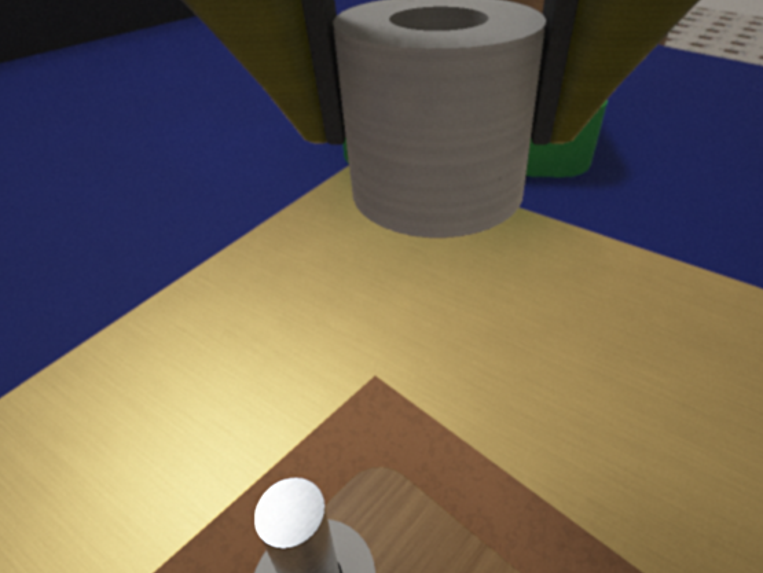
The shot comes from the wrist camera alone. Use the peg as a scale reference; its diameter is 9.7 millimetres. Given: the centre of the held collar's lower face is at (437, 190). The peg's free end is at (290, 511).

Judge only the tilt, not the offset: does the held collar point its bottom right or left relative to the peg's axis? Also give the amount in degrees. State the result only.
right, 2 deg
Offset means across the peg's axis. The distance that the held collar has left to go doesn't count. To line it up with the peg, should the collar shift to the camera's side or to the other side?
the camera's side
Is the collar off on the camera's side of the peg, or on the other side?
the other side
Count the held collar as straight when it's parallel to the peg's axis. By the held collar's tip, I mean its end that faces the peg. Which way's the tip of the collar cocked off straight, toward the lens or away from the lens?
Toward
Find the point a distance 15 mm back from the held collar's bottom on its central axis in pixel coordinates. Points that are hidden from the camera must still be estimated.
(438, 75)
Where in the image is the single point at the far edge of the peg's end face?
(291, 478)
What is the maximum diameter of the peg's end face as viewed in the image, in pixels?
75 px
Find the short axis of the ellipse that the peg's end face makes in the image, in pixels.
62 px
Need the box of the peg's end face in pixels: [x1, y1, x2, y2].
[255, 478, 324, 547]
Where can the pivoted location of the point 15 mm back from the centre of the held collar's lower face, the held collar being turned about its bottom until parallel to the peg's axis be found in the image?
(442, 76)
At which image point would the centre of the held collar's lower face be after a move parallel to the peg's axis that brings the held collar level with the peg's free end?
(428, 372)
